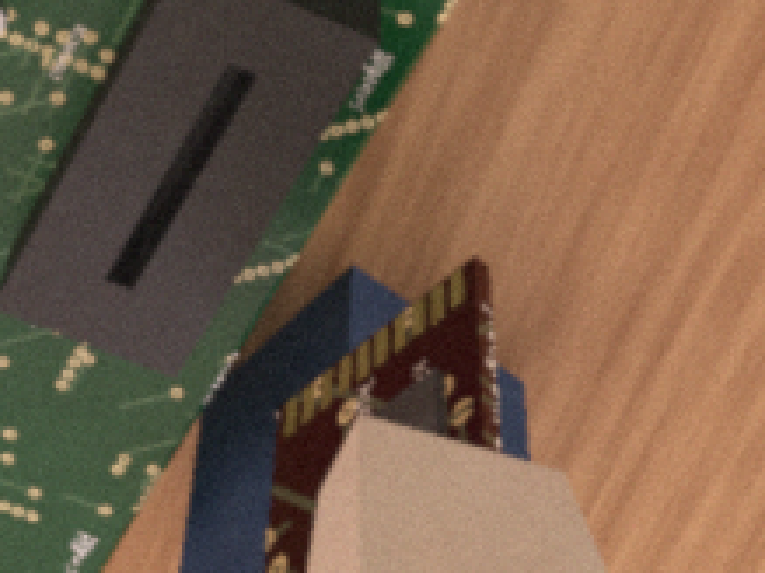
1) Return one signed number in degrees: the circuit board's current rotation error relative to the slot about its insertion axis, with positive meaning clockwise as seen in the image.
18
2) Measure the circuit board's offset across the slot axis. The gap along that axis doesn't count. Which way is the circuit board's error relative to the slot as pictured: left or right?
Right
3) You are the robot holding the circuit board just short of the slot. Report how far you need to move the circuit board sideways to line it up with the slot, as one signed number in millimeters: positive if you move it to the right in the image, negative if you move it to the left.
-16.5 mm
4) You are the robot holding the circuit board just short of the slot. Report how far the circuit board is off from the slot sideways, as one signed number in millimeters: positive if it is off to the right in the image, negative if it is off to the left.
+16.5 mm
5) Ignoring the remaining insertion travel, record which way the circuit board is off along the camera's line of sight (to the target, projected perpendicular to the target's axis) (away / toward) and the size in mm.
Away, 13.1 mm
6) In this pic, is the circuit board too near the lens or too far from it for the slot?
Too far
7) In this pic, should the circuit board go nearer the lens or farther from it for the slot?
Nearer
